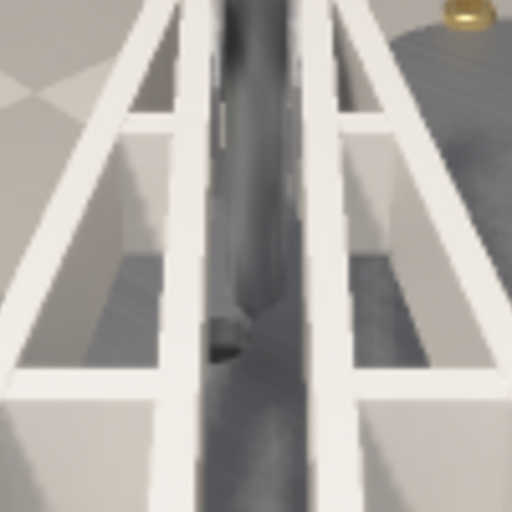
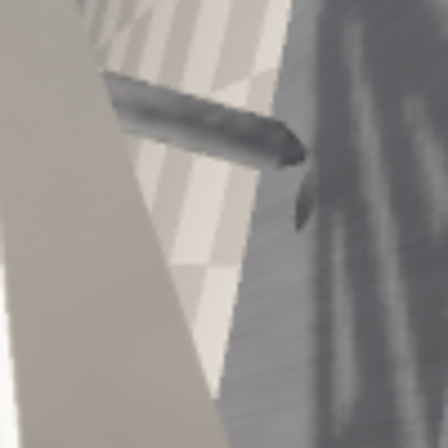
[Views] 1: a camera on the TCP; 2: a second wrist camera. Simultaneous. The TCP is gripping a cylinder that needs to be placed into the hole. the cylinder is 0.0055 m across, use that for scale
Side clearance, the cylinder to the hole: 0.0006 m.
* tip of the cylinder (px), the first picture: [255, 314]
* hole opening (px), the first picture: [215, 340]
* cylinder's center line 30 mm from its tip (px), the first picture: [255, 51]
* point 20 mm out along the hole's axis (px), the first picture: [197, 157]
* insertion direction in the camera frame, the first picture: [0.07, 0.93, 0.37]
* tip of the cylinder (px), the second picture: [304, 155]
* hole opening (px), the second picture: [305, 198]
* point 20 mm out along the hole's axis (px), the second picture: [116, 145]
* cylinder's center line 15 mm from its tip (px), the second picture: [166, 115]
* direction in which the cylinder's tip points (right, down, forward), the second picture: [0.94, 0.29, 0.15]
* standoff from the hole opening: 1.5 mm
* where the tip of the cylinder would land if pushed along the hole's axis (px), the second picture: [317, 159]
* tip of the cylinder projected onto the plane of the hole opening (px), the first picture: [257, 327]
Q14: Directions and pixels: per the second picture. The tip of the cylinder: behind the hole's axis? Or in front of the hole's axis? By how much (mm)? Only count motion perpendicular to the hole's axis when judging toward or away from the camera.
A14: in front, 0.9 mm
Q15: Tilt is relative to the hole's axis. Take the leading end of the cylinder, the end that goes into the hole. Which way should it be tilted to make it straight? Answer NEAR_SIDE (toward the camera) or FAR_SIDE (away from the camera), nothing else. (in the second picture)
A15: NEAR_SIDE
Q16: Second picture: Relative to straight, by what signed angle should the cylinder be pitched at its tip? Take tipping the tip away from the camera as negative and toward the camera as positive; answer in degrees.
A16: +7°
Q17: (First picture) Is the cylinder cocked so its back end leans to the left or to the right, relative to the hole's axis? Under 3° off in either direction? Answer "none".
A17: right
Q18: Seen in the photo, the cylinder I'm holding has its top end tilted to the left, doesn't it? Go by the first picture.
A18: No
